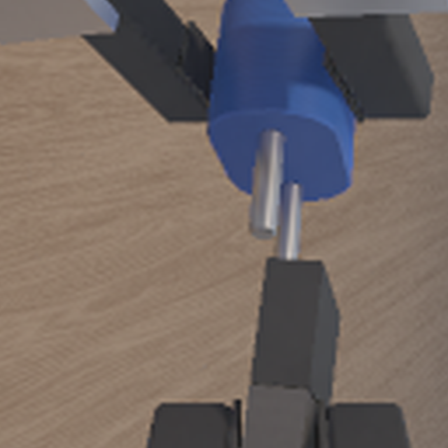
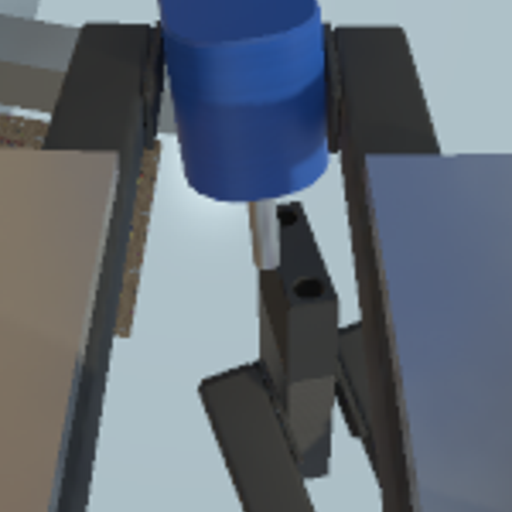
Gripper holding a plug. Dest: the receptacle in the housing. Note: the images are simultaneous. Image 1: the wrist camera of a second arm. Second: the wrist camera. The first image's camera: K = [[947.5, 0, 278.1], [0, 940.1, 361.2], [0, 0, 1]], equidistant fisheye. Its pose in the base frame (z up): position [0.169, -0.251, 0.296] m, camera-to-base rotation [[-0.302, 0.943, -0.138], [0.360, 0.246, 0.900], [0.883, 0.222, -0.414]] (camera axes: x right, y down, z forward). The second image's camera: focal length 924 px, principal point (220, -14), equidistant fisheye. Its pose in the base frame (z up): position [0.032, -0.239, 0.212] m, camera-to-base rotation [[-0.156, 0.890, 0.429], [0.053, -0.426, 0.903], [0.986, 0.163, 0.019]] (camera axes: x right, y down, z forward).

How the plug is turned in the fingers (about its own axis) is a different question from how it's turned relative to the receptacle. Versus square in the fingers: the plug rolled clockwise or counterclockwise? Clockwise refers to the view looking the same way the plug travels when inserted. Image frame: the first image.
counterclockwise

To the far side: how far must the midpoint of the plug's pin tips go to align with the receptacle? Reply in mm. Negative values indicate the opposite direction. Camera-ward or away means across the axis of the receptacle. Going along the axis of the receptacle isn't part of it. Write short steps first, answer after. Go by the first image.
The first image: tip at (273, 258), receptacle at (306, 287)
The second image: tip at (257, 227), receptacle at (295, 250)
Let g be the gap along the axis, d the offset away from the first image's camera, and s the offset to the right in the first image
s ≈ -5.9 mm
In the first image it looks 4.1 mm out along the axis: 0.96 g - 0.3 d - 0.01 s = 4.1
In the second image it looks 3.8 mm out along the axis: 0.75 g + 0.61 d + 0.27 s = 3.8
Solving: g = 5.0 mm, d = 2.6 mm
Answer: -2.6

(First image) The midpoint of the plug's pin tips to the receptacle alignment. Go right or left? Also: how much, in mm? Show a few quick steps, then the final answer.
Tip at (273, 258), receptacle at (306, 287)
Gap along the axis ≈ 5.0 mm
Pushed straight in, it lands at (269, 287)
Its miss has a component of 36.8 px left
Scale that way ≈ 6.29 px/mm
Offset = 36.8 / 6.29 = 5.9 mm
Answer: right, 5.9 mm
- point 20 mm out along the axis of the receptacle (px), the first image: (320, 173)
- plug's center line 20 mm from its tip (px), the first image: (282, 150)
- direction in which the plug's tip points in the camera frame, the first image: [-0.08, 0.96, -0.26]
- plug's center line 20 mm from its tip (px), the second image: (247, 129)
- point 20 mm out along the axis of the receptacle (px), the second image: (296, 156)
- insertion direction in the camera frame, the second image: [0.04, 0.90, 0.42]
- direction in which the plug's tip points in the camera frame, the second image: [0.10, 0.91, 0.40]
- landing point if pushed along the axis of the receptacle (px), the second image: (258, 249)

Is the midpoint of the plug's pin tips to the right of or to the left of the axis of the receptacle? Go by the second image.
left

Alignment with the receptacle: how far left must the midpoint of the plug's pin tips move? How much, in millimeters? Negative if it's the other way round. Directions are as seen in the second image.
-6.4
